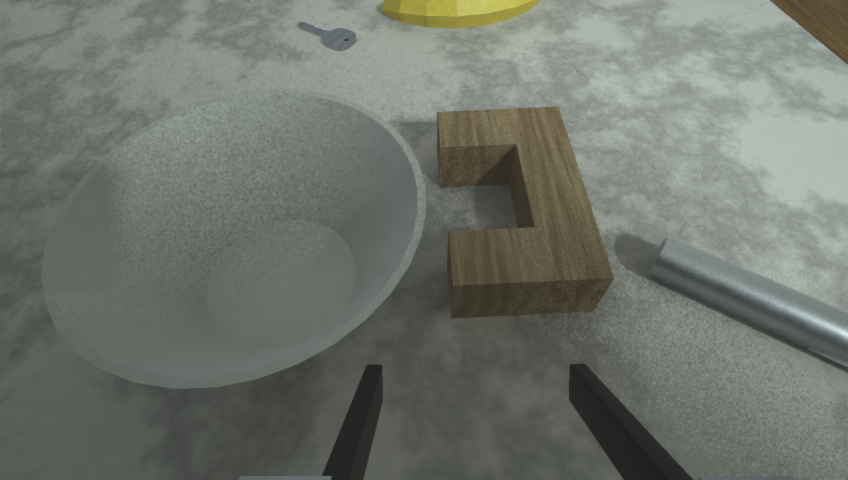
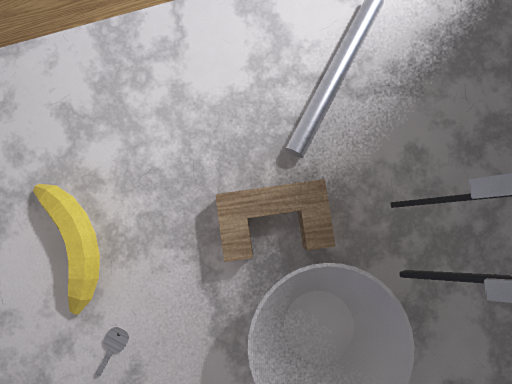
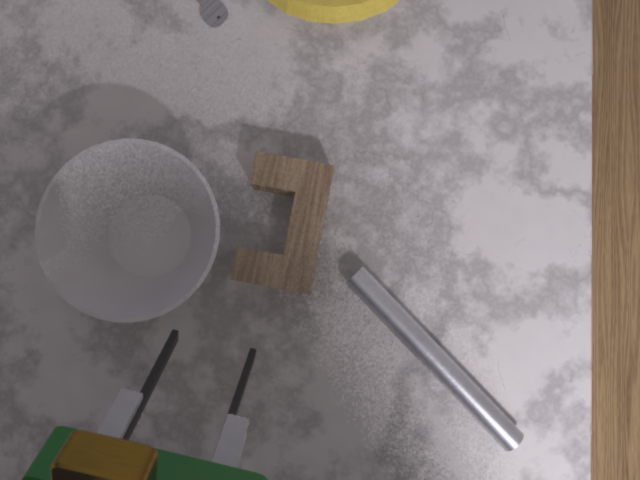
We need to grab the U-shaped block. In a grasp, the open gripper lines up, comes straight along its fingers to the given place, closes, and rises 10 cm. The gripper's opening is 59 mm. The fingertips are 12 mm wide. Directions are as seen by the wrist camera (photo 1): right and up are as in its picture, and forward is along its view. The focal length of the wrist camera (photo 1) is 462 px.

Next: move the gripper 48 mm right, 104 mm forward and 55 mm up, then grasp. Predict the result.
A finger hits the U-shaped block on the way in.

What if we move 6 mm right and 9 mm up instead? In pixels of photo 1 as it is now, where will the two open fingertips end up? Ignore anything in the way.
[400, 354] and [586, 354]

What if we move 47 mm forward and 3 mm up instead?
[393, 340] and [534, 339]

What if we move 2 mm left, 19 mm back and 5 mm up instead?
[370, 384] and [583, 383]

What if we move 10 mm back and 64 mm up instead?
[380, 176] and [579, 174]
